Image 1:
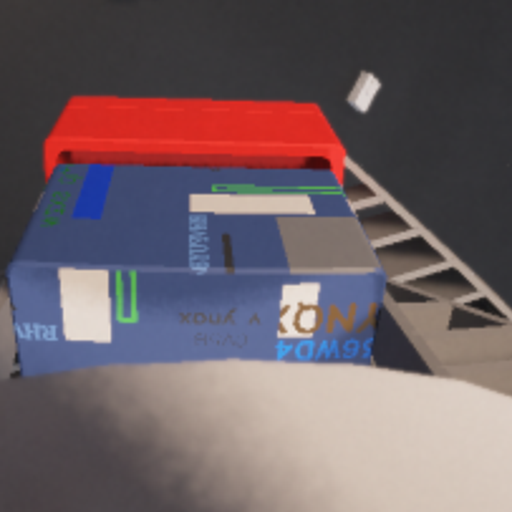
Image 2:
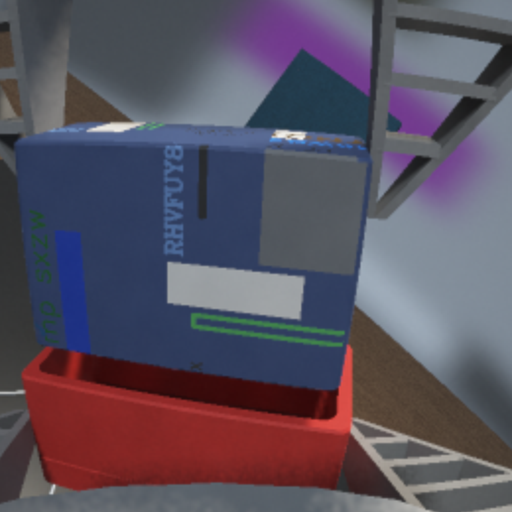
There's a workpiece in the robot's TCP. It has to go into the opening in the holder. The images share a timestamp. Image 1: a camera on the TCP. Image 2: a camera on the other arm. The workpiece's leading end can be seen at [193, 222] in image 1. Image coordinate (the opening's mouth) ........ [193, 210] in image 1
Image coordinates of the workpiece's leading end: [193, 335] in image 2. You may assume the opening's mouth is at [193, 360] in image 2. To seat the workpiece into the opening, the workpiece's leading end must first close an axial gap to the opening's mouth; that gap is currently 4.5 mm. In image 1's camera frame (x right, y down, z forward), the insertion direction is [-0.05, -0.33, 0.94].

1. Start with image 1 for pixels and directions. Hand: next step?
It's lined up and straight, so push it straight in.
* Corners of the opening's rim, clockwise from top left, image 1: [55, 149], [333, 156], [320, 264], [61, 258]
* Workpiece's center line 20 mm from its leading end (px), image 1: [195, 290]
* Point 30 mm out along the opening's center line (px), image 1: [195, 313]
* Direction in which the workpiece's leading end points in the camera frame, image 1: [-0.05, -0.33, 0.94]
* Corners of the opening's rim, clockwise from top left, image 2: [89, 312], [339, 346], [337, 422], [33, 370]
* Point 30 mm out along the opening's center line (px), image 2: [195, 172]
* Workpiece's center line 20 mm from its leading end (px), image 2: [194, 211]
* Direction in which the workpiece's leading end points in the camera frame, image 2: [-0.02, 0.91, 0.41]
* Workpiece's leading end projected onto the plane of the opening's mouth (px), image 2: [193, 360]
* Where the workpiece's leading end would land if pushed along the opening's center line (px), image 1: [193, 210]
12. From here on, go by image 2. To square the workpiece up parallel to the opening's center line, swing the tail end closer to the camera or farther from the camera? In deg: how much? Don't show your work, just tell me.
0 degrees
